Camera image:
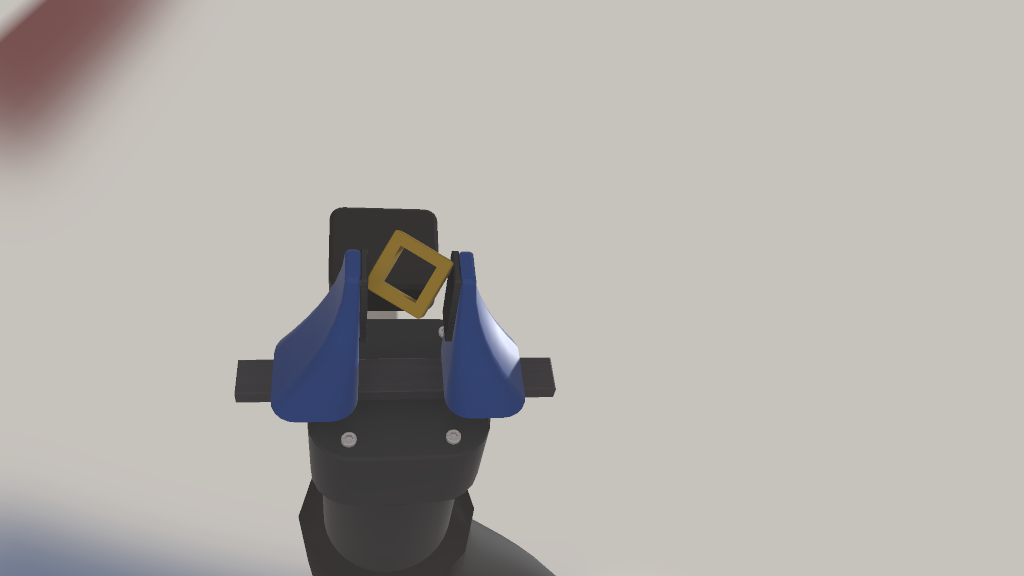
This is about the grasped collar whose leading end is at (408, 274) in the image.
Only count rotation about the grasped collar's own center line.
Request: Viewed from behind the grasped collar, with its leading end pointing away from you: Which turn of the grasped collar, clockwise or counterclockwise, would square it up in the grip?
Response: clockwise

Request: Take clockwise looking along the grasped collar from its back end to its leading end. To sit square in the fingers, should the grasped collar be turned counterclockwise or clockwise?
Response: clockwise
